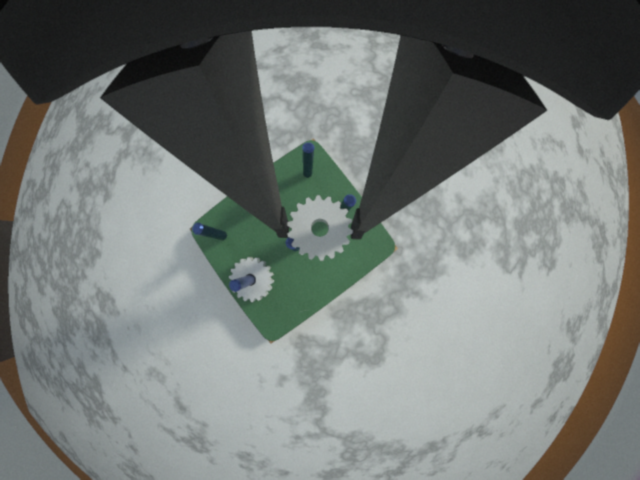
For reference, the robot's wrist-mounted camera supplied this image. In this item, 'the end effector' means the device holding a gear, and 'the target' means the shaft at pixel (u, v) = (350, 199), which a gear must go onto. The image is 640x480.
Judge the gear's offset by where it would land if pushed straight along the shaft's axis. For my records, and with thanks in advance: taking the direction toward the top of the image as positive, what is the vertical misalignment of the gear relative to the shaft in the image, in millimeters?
-18.8 mm

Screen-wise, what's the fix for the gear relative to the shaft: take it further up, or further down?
Take it further up on the screen.

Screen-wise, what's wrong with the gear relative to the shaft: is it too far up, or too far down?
It's too far down on the screen.

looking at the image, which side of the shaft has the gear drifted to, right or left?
left

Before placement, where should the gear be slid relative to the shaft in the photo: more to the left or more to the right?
It should be slid more to the right.

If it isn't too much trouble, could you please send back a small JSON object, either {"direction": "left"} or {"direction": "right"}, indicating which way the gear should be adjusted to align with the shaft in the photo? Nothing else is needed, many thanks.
{"direction": "right"}
